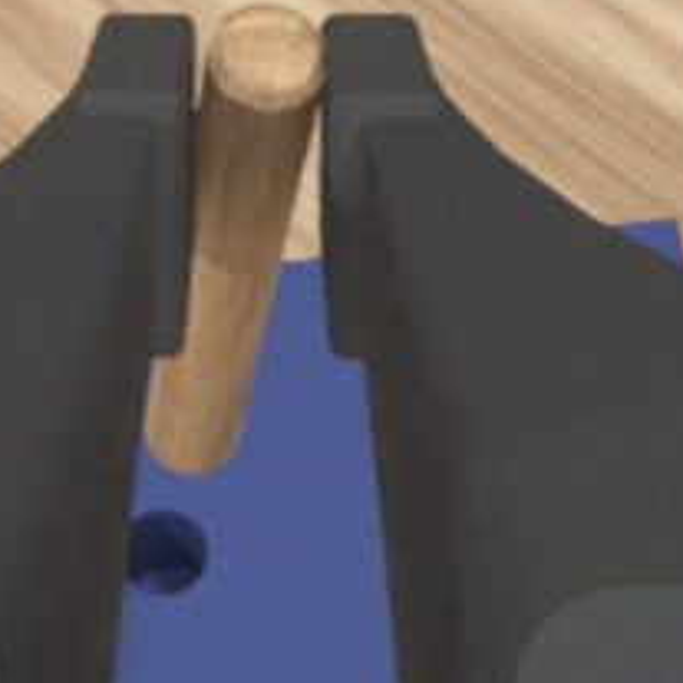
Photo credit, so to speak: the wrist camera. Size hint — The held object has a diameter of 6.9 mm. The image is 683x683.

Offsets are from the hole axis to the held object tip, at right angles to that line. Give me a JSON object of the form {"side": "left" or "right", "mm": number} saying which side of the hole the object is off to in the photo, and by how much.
{"side": "right", "mm": 3.0}
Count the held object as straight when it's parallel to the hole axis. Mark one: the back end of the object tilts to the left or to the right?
right
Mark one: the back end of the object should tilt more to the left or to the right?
left
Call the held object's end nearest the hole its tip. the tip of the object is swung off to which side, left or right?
left
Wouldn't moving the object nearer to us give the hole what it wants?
No
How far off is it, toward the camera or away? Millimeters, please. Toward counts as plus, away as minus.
+1.2 mm
